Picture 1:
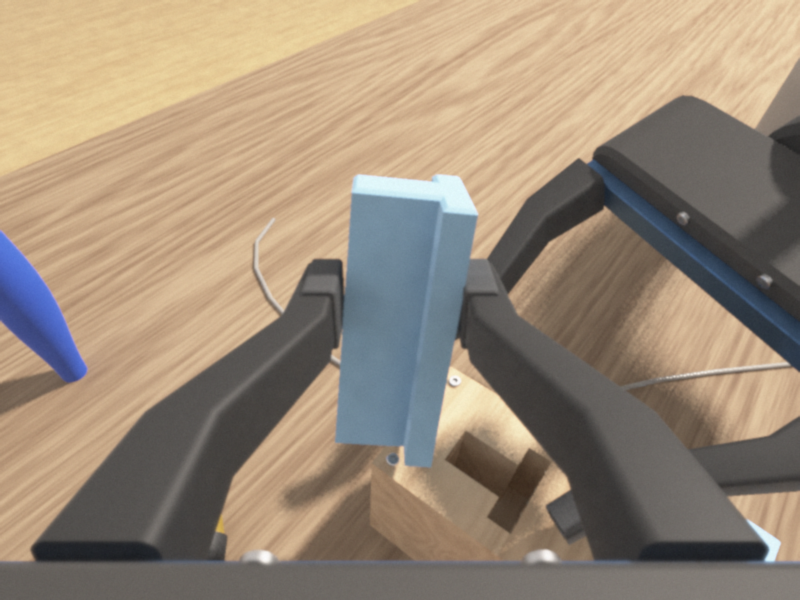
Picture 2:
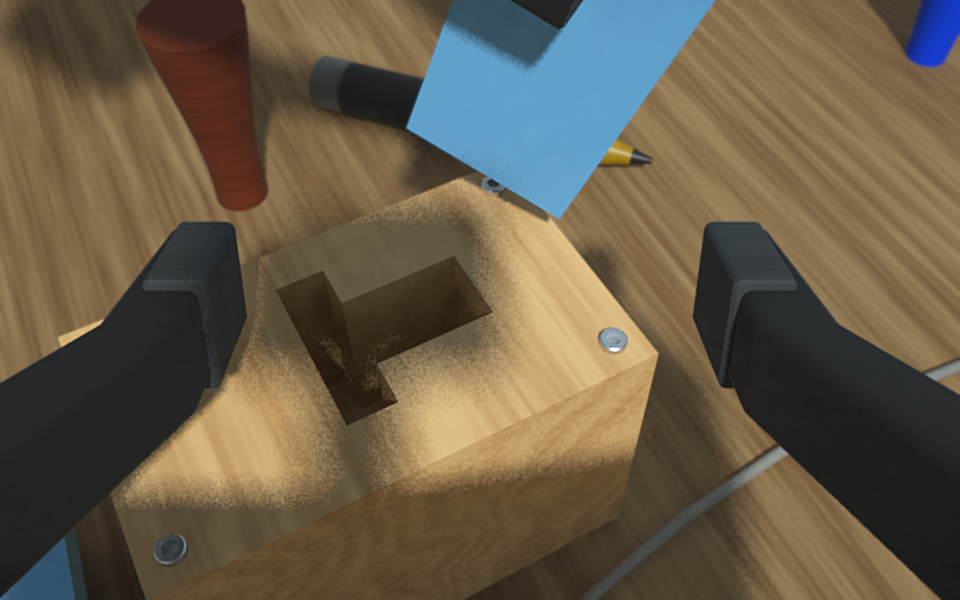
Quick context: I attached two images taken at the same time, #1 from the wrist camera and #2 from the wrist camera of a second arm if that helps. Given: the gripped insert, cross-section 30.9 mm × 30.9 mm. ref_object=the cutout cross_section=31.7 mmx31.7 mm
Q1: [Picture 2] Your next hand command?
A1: Swing the gripped insert's upper end 16 degrees to the left and 13 degrees further from the camera, pivoting on its tip. Turn it 37 degrees clockwise, as seen from its upper end. Shift the gripped insert 24 mm to the left and 33 mm nearer to the camera. Then guide it straight in.
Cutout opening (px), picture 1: (492, 469)
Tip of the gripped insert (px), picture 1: (381, 433)
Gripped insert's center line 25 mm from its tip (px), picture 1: (389, 373)
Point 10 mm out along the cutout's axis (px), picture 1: (497, 457)
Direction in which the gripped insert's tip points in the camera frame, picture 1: [-0.11, 0.88, 0.47]
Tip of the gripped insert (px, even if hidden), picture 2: (517, 118)
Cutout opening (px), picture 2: (393, 317)
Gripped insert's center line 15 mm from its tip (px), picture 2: (544, 67)
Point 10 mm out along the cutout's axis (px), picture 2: (388, 282)
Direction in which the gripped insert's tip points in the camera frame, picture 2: [-0.27, 0.41, 0.87]
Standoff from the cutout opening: 15 mm
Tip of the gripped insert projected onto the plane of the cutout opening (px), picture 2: (515, 177)
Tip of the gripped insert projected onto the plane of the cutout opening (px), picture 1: (380, 452)
